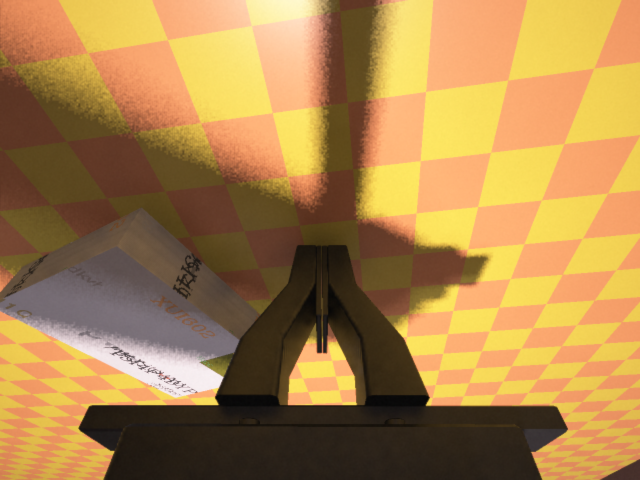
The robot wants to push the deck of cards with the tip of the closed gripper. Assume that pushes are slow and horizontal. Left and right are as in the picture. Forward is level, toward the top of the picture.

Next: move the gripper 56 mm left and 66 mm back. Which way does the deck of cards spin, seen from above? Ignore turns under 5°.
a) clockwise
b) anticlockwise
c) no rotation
a
